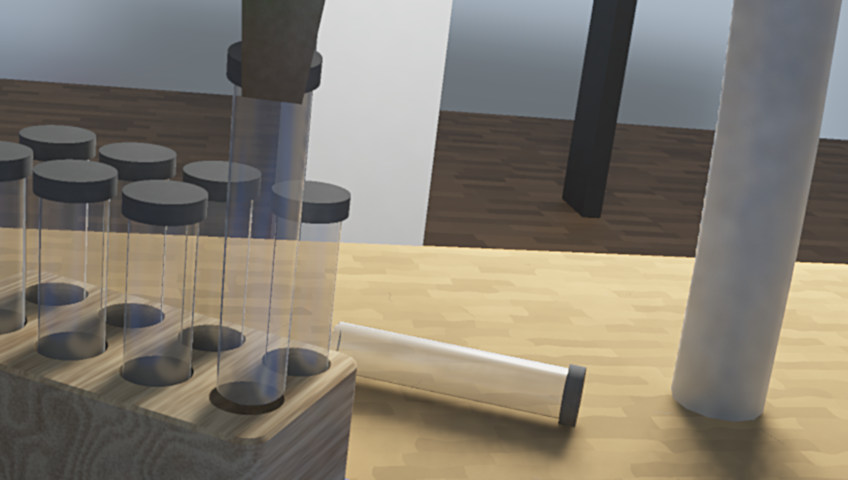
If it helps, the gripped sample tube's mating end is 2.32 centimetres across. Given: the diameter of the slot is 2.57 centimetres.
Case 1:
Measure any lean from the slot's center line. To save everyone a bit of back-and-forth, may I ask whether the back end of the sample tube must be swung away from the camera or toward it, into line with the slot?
Away
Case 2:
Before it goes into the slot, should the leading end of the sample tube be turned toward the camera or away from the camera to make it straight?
toward
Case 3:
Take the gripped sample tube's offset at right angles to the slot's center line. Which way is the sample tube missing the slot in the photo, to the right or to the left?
It's missing it to the right.
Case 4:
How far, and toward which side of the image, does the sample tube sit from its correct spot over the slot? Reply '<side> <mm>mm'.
right 1mm
